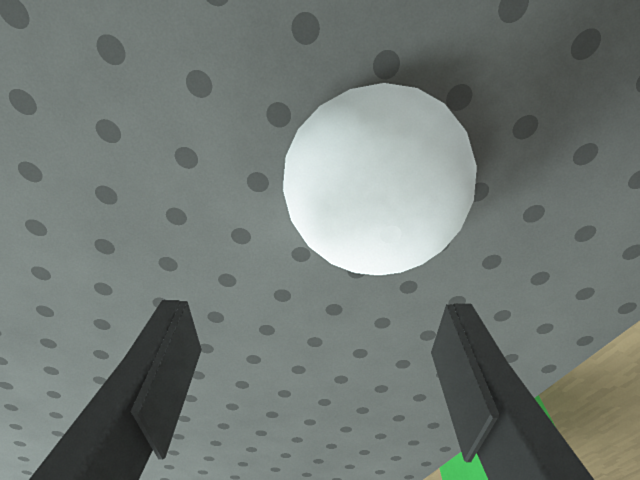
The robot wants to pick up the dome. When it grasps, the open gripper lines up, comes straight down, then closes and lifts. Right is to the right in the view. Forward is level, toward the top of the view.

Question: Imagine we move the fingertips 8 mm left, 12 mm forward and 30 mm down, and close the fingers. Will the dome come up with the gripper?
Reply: No.

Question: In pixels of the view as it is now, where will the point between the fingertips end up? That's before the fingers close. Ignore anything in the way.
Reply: (295, 237)

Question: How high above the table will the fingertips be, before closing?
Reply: 19 mm

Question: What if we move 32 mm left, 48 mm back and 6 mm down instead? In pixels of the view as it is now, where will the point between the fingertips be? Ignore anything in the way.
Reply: (236, 398)

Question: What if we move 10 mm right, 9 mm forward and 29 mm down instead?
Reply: (345, 245)

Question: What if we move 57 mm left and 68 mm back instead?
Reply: (178, 438)
